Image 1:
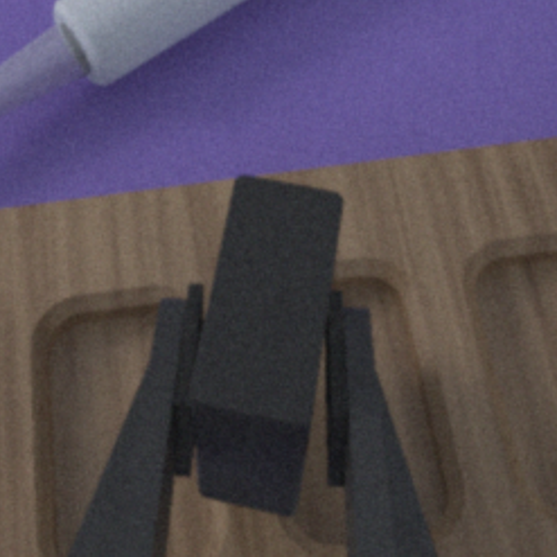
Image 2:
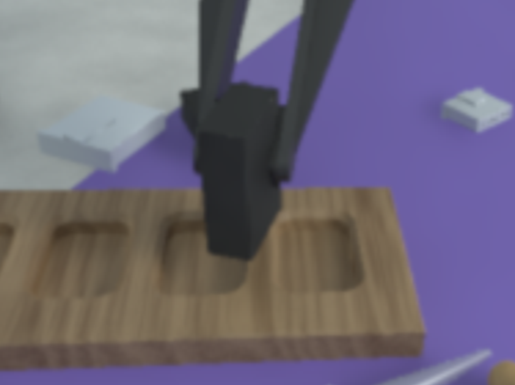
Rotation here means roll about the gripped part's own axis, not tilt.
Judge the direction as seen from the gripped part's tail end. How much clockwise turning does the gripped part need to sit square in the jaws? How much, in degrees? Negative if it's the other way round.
-8
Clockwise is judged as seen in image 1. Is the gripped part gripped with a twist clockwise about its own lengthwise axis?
yes
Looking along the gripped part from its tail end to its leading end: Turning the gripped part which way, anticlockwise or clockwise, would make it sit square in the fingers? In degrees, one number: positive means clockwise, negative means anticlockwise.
-8
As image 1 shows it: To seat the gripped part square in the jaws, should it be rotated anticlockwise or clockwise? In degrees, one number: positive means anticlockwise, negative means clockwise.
+8
